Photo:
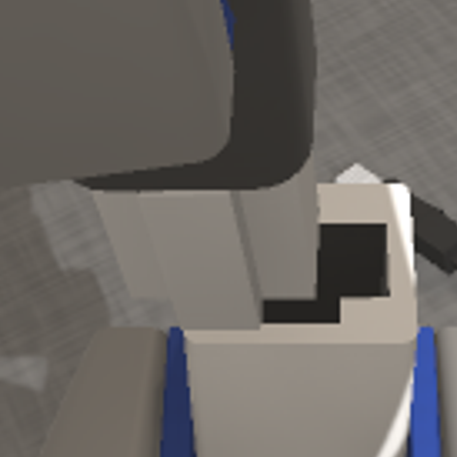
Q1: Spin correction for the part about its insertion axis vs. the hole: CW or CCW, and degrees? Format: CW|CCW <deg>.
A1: CCW 3

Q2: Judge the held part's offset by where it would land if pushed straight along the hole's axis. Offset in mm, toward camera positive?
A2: 4.2 mm

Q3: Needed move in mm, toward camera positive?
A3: -4.2 mm

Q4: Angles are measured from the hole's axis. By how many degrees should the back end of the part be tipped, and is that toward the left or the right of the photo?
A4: 5°, toward the right.

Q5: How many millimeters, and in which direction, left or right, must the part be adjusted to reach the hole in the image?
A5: 4.8 mm, right

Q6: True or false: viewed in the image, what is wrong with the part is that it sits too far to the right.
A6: False

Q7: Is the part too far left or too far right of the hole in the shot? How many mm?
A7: Left, 4.8 mm

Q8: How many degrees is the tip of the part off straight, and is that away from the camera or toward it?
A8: 11°, away from the camera

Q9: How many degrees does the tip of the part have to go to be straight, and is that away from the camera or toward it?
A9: 11°, toward the camera
